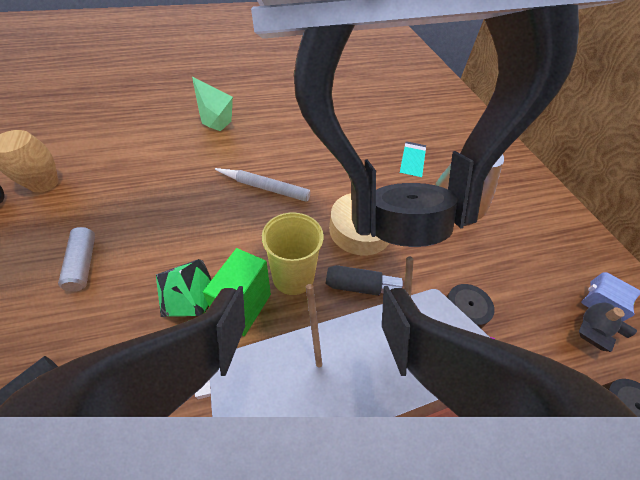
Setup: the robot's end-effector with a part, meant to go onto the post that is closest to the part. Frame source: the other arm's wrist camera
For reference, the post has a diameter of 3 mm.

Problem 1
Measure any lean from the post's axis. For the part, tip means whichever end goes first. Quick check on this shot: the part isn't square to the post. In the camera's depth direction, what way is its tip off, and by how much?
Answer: Toward the camera, 2°
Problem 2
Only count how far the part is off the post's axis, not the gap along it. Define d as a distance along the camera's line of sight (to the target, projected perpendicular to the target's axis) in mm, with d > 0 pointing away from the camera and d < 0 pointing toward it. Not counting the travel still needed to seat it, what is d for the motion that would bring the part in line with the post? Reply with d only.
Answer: -2
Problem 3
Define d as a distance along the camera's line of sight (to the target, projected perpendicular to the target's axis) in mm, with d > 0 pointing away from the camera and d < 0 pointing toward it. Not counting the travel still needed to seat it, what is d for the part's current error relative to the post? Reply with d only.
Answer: 2
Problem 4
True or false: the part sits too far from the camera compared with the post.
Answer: True
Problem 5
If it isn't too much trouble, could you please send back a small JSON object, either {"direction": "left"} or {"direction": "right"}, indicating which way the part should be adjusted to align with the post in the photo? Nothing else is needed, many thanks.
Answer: {"direction": "right"}
